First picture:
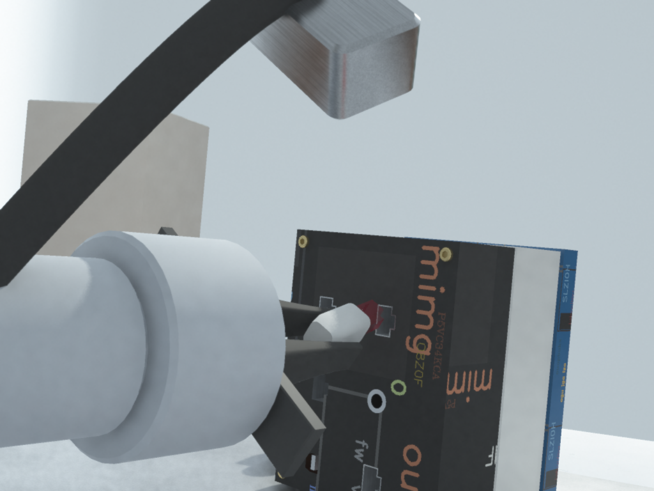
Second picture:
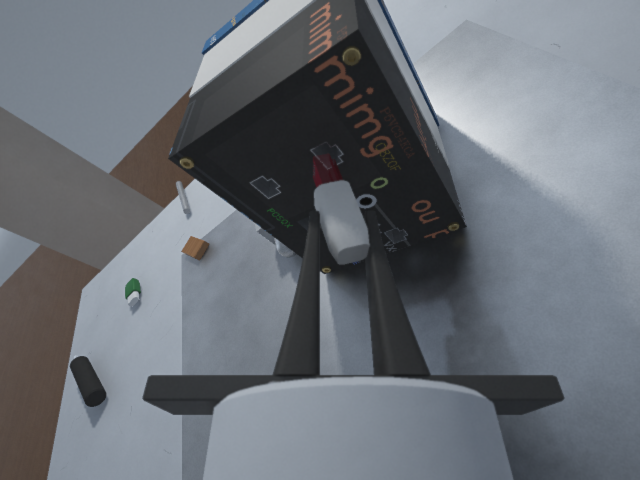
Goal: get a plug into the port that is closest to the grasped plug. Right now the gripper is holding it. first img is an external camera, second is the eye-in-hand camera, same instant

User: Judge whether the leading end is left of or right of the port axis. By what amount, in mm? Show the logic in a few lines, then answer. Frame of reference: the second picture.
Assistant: Leading end at [320, 165], port at [327, 155]
Gap along the axis ≈ 6.6 mm
Pushed straight in, it lands at [320, 154]
Its miss has a component of 6.2 px left
Scale that way ≈ 2.46 px/mm
Offset = 6.2 / 2.46 = 2.5 mm
=> left, 2.5 mm

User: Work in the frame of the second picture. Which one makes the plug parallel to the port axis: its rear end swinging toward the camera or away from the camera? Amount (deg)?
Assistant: toward, 3°

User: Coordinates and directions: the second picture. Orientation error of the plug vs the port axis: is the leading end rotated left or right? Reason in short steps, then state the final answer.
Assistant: Leading end at [320, 165]
30 mm back along its center line: [342, 226]
If it were straight, that would be at [320, 225]
The difference has a component of 22.0 px right
At about 2.88 px/mm, that's 22.0 / 2.88 = 7.6 mm
Its rear end leans asin(7.6 / 30) = 15° that way, so its leading end points left
=> left

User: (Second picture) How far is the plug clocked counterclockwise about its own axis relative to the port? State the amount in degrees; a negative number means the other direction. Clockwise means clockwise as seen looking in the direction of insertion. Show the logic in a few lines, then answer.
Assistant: Across its leading end, its midline runs from [310, 167] to [331, 163]
Matched to the port, that would run from [311, 171] to [329, 159]
So it's rolled about 34° clockwise
=> -34

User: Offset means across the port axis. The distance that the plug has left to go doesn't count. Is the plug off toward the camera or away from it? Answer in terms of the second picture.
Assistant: toward
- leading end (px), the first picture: [371, 315]
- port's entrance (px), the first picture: [383, 320]
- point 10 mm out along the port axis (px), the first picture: [368, 321]
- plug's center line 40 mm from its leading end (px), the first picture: [320, 337]
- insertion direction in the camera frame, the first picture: [0.67, 0.06, 0.74]
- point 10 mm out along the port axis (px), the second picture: [327, 173]
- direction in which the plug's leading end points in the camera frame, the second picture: [-0.26, -0.82, 0.51]
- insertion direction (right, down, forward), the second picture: [0.00, -0.82, 0.57]
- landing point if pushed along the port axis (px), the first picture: [381, 315]

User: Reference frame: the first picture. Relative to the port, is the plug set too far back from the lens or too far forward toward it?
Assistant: Too far back from the lens, 1.2 mm.

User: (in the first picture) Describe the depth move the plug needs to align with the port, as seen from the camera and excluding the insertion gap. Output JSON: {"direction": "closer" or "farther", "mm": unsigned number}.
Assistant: {"direction": "closer", "mm": 1.2}

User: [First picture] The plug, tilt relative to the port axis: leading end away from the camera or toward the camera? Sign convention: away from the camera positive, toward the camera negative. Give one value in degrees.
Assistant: 9

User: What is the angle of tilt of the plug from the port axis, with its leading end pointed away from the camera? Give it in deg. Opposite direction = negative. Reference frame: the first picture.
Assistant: 9
